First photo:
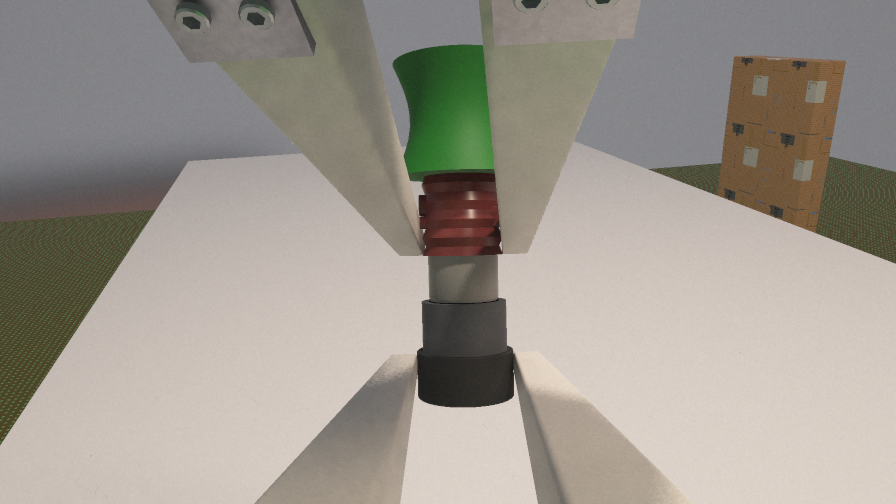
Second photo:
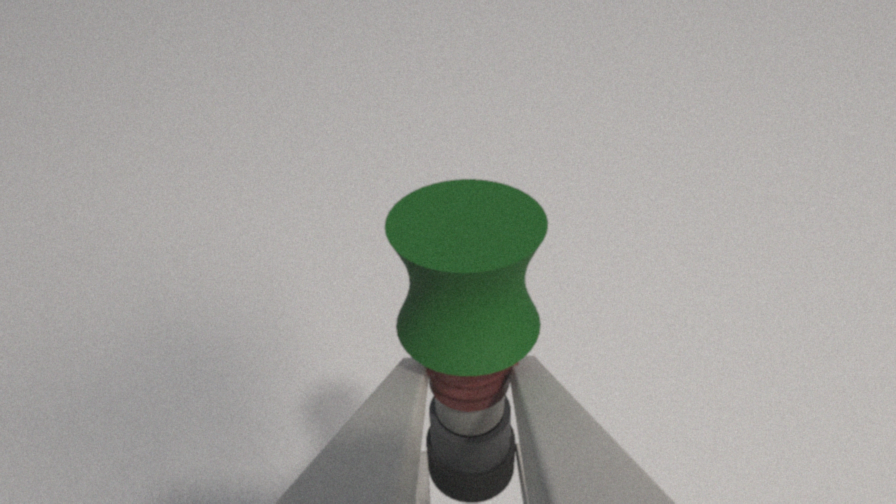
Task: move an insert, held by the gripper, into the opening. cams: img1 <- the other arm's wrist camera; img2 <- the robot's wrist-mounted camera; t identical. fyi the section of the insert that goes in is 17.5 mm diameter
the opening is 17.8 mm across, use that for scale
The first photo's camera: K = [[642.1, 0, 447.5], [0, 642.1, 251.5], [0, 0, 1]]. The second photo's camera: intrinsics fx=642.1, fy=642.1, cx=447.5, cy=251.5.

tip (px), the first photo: (463, 299)
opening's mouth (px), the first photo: (463, 300)
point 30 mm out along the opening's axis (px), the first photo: (460, 181)
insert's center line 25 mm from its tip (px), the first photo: (461, 200)
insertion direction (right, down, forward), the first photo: [0.02, 1.00, 0.02]
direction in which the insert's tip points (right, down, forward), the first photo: [0.02, 1.00, 0.02]
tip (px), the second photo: (469, 408)
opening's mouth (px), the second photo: (469, 409)
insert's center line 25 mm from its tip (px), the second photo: (468, 340)
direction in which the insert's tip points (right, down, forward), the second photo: [0.03, 0.79, 0.61]
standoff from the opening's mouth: 0.2 mm
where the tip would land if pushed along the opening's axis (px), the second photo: (469, 409)
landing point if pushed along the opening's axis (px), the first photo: (463, 300)
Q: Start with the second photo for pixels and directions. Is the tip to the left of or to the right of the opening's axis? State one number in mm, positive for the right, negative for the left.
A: 0.0
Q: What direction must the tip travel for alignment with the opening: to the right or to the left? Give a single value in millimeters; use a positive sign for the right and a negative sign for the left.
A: 0.0
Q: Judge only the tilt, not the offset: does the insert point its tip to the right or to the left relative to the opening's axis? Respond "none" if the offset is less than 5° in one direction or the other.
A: none
